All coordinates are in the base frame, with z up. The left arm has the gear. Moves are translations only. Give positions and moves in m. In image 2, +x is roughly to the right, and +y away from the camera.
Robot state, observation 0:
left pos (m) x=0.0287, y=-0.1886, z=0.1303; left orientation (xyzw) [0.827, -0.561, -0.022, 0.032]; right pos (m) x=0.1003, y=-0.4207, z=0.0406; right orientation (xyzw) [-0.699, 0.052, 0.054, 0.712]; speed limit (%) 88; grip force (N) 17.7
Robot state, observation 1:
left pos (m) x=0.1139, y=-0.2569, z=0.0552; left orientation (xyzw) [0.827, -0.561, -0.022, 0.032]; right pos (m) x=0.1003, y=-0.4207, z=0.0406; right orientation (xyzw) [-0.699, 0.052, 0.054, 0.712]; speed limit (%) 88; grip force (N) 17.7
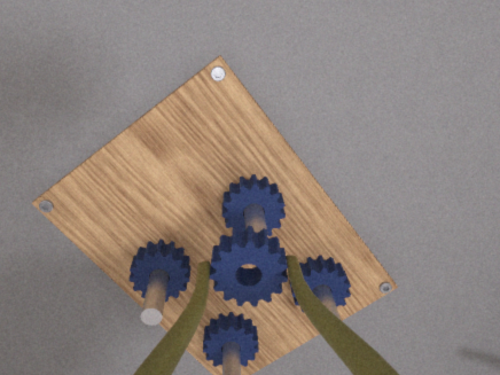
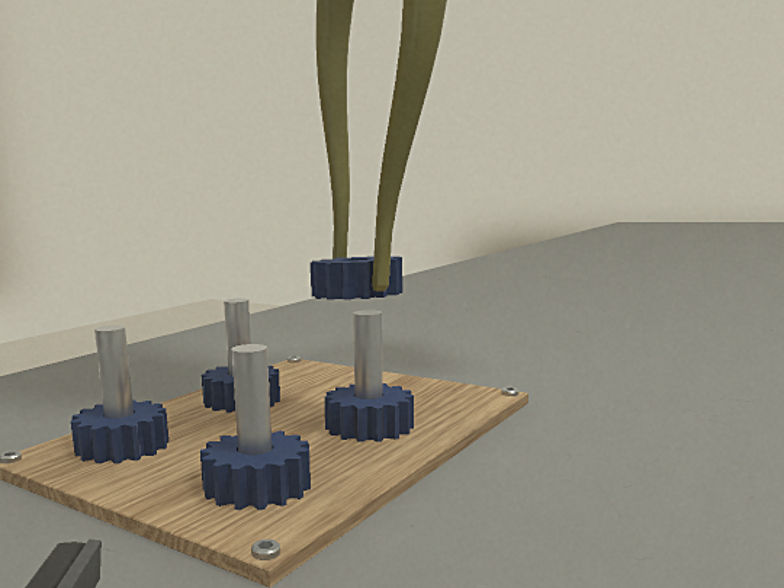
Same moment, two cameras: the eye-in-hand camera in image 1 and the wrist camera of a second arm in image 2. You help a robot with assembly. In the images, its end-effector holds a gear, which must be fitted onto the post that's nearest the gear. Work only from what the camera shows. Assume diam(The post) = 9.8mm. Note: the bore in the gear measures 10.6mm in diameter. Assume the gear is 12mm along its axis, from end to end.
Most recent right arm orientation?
[-0.699, 0.052, 0.054, 0.712]
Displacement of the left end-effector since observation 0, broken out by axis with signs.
x=0.0852, y=-0.0683, z=-0.0751
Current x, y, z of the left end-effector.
x=0.1139, y=-0.2569, z=0.0552
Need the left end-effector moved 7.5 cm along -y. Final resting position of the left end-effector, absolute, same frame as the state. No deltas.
x=0.1139, y=-0.3319, z=0.0552
